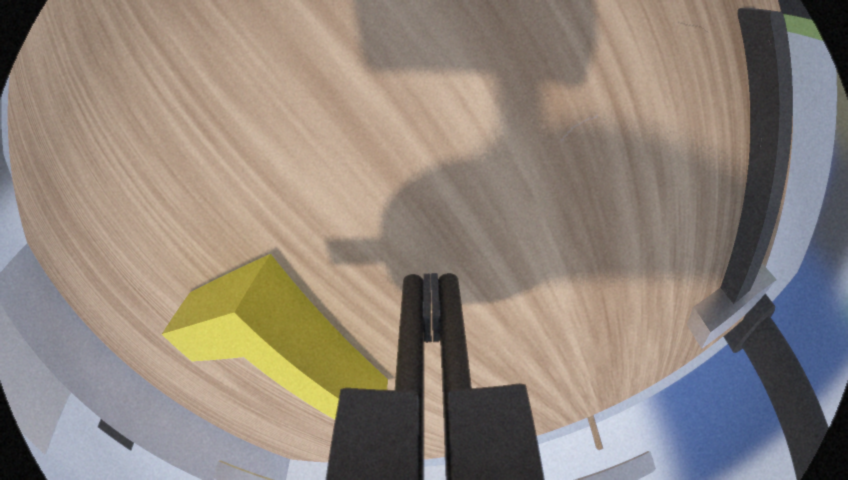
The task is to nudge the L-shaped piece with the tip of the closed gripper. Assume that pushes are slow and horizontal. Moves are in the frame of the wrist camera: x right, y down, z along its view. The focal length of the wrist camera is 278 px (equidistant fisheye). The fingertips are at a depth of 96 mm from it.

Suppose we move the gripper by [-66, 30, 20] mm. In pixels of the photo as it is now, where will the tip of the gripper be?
[290, 336]

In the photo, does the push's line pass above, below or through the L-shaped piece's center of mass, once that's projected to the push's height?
Through it

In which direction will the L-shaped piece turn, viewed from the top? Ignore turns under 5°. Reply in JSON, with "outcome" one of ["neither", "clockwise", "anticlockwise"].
{"outcome": "neither"}
